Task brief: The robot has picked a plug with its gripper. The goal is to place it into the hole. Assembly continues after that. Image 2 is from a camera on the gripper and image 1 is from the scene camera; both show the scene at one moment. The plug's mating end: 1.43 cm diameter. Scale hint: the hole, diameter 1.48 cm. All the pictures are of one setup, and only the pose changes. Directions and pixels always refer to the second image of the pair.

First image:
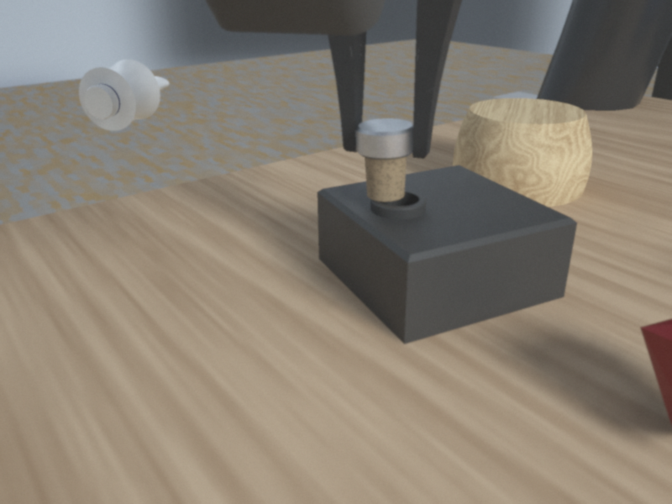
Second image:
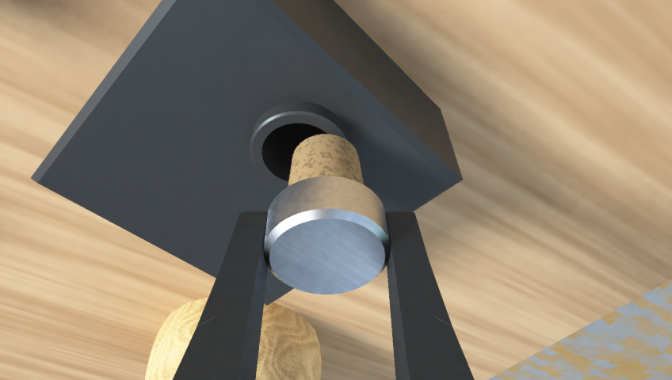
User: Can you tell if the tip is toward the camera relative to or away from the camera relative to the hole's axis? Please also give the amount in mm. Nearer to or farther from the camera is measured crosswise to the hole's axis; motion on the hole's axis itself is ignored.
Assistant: Away, 1.0 mm
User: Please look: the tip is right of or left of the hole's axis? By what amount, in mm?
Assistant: Right, 5.1 mm
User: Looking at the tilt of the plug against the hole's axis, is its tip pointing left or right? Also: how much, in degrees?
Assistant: Left, 2°
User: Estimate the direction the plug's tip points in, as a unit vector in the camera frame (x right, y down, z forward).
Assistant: [-0.03, -0.66, 0.75]

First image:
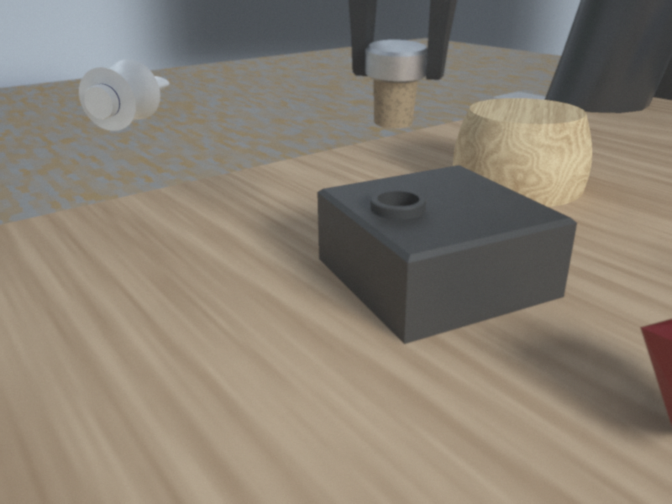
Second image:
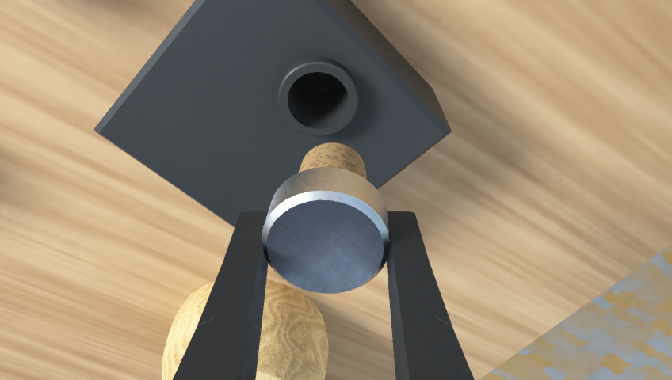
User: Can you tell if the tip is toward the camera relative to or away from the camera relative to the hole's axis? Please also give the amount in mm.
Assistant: Away, 3.7 mm
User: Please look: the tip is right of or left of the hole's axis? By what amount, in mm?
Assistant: Right, 3.9 mm
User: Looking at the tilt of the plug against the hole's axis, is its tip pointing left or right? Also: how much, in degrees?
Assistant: Right, 3°
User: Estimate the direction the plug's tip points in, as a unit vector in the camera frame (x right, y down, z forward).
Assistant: [0.04, -0.51, 0.86]

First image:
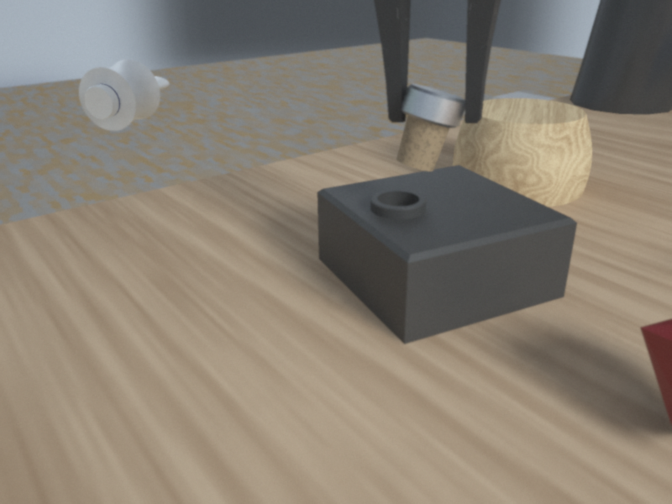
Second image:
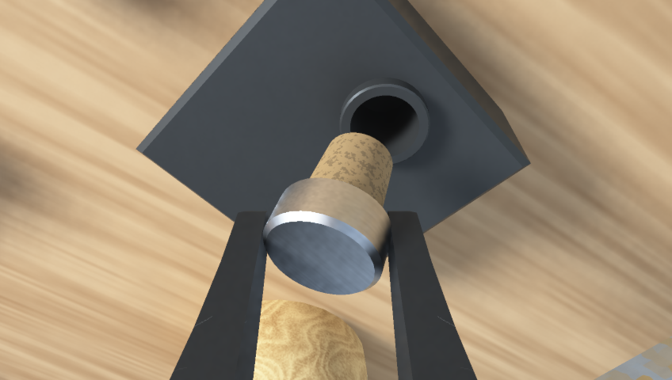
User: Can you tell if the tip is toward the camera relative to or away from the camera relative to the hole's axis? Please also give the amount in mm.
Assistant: Away, 0.5 mm
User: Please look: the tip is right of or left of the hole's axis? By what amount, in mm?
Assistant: Left, 5.1 mm
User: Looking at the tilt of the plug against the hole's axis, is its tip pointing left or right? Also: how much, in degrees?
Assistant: Right, 14°
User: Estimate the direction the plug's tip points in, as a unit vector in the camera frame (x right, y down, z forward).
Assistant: [0.29, -0.68, 0.68]

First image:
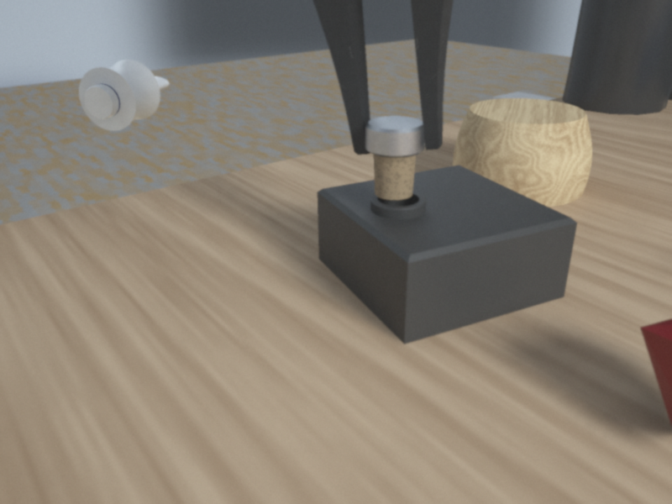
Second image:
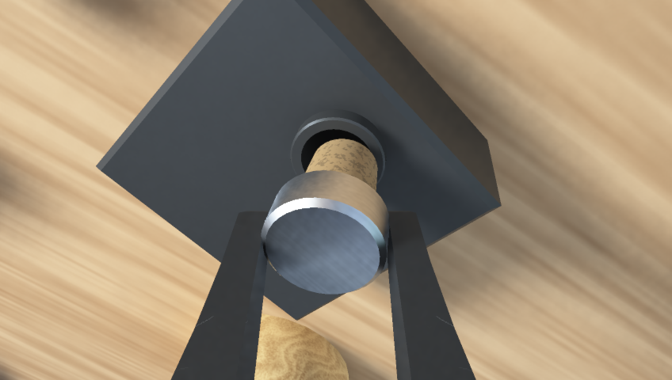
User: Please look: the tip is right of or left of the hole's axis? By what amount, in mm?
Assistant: Right, 1.8 mm
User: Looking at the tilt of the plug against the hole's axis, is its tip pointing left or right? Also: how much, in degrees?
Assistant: 0°
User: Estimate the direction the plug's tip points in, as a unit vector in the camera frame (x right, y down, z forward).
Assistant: [0.16, -0.57, 0.81]
